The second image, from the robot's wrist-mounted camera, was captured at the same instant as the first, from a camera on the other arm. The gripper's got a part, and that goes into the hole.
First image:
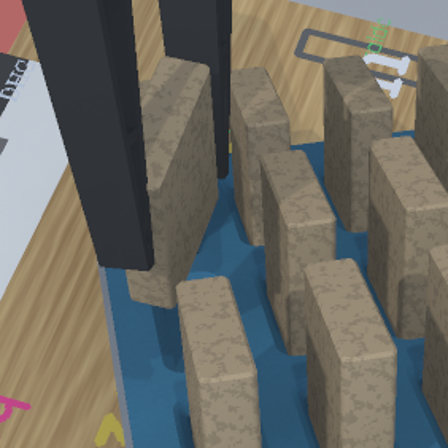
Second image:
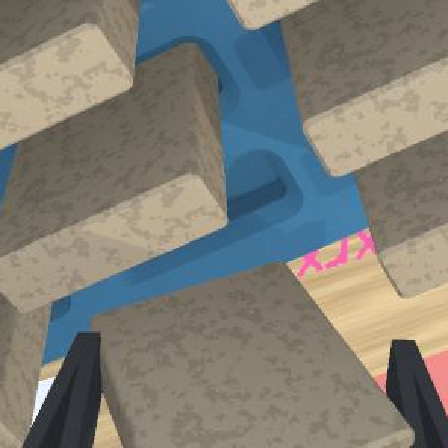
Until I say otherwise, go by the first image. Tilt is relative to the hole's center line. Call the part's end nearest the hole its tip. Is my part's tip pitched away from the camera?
Yes.

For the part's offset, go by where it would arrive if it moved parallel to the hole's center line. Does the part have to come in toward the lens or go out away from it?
in

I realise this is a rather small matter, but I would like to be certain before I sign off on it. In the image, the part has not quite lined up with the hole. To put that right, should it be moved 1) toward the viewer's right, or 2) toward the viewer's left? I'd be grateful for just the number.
1

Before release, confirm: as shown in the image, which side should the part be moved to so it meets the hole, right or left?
Right

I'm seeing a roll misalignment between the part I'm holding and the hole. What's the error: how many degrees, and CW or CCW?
27° CW
